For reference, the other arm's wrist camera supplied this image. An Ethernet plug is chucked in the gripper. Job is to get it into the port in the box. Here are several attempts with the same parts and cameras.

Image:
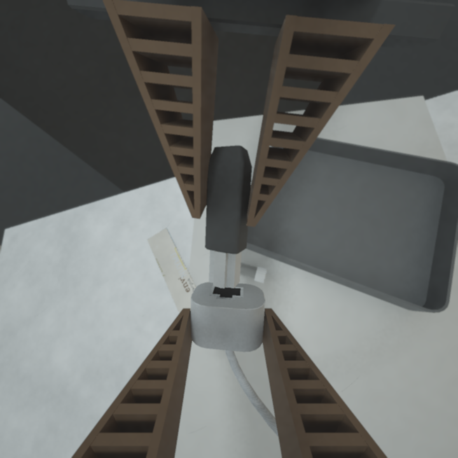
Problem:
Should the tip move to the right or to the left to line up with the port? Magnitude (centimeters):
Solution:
right, 0.13 cm
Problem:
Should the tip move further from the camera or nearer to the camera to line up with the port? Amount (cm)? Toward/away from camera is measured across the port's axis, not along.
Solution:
further, 0.10 cm
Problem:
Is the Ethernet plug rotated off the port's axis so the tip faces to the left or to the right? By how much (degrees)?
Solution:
left, 1°
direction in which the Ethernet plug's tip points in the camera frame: [-0.05, 0.99, 0.16]

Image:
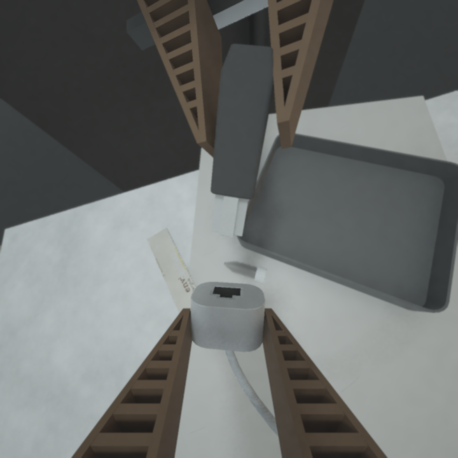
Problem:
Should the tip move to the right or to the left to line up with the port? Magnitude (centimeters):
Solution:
right, 0.03 cm
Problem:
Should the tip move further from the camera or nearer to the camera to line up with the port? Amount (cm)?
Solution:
further, 0.44 cm
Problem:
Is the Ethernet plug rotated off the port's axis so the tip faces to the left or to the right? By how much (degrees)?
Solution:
left, 6°
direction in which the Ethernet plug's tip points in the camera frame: [-0.12, 0.90, 0.41]

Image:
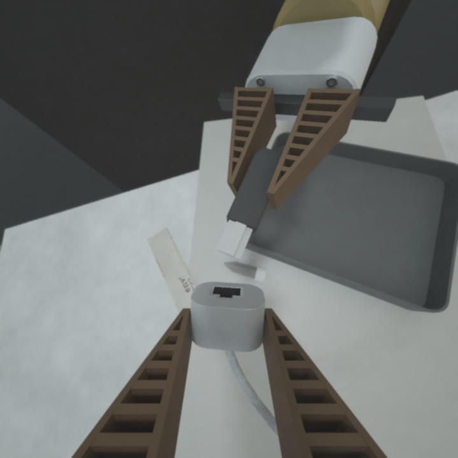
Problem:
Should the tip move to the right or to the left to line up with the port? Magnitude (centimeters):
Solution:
0.00 cm
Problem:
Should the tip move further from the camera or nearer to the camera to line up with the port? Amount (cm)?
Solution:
nearer, 0.63 cm
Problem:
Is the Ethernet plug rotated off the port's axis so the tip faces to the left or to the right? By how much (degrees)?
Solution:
left, 22°
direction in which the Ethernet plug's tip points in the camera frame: [-0.40, 0.90, -0.17]

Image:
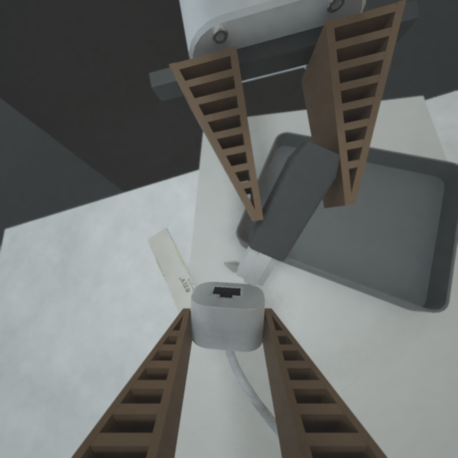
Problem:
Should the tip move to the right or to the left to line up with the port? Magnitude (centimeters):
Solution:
left, 0.95 cm
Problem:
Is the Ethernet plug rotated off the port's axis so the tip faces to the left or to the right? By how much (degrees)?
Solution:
left, 21°
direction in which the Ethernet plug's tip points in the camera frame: [-0.37, 0.85, 0.39]

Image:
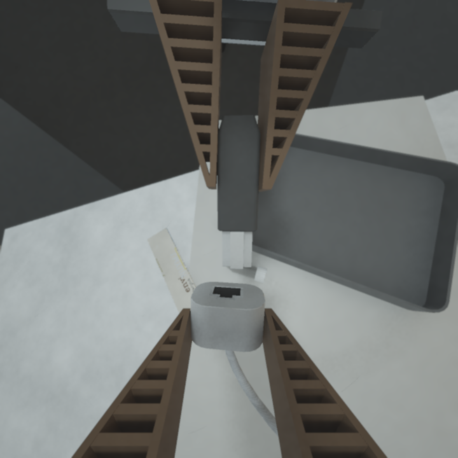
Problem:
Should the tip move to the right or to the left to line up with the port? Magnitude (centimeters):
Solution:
left, 0.38 cm
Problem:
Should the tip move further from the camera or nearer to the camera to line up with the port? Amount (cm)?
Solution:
further, 0.21 cm
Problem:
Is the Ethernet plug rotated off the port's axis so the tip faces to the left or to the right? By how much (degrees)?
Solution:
right, 1°
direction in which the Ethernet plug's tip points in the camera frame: [0.00, 0.98, 0.21]

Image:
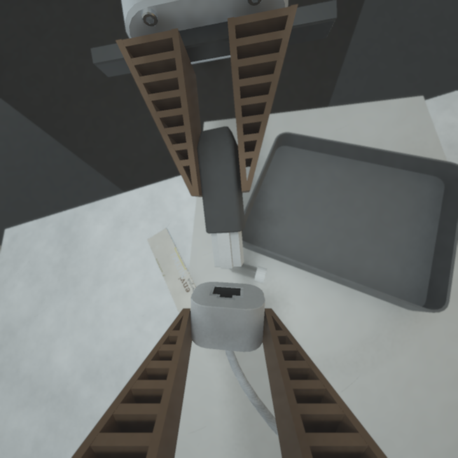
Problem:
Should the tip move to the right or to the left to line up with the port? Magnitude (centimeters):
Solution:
left, 0.08 cm
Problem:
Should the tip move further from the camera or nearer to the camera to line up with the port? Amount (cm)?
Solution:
nearer, 0.14 cm
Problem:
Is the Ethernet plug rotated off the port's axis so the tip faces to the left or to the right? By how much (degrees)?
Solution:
right, 7°
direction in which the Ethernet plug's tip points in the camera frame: [0.10, 0.99, 0.14]
